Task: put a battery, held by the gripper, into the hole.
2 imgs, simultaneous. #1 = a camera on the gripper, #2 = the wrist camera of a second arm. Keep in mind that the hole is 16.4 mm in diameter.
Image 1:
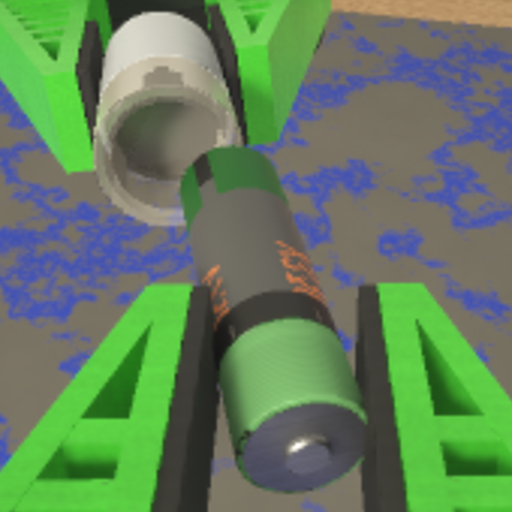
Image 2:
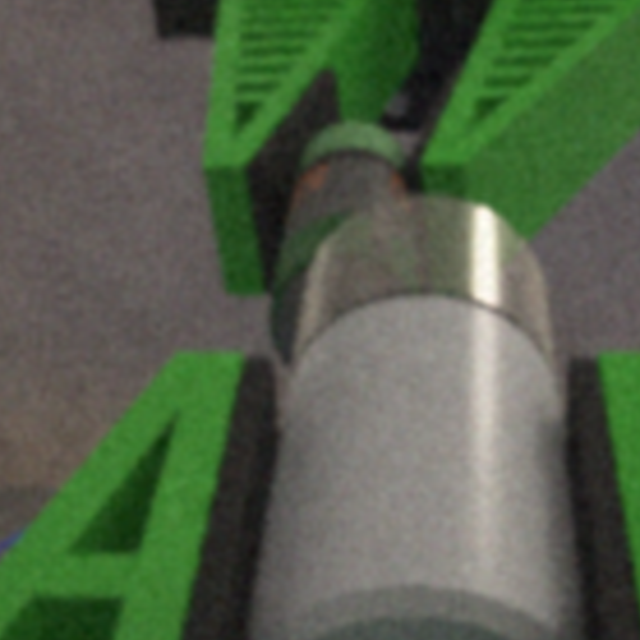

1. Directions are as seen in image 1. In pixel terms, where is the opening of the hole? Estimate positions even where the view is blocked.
(169,159)
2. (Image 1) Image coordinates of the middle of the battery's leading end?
(229,188)
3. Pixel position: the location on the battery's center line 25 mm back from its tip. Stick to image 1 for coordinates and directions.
(261,296)
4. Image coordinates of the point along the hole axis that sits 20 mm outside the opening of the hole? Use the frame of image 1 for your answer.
(175,215)
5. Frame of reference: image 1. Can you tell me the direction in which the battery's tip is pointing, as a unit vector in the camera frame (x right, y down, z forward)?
[-0.22, -0.62, 0.75]
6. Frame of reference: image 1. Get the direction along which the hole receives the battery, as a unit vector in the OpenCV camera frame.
[-0.16, -0.49, 0.86]
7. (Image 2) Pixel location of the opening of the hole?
(425,301)
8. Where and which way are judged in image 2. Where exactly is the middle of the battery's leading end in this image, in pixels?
(344,324)
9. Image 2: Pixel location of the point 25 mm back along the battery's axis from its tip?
(350,239)
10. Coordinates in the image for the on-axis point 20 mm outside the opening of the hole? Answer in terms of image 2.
(428,200)
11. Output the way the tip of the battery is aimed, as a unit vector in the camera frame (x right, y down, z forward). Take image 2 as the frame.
[0.04, 0.42, -0.90]
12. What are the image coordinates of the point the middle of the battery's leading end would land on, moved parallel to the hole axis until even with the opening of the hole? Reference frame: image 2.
(342,343)
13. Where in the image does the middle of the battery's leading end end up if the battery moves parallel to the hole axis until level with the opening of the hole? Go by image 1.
(227,179)
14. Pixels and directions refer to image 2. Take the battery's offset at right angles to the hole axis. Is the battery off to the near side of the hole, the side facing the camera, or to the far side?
far
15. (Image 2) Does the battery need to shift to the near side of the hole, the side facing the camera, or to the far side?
near
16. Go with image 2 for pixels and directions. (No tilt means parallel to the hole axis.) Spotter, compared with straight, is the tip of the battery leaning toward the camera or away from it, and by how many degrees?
Toward the camera, 10°
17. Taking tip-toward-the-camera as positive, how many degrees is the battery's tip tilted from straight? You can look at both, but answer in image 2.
10 degrees
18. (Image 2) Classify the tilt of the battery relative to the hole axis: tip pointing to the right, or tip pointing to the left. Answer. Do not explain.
right
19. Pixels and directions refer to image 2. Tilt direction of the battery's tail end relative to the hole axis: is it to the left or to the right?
left
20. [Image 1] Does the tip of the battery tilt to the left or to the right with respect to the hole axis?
left
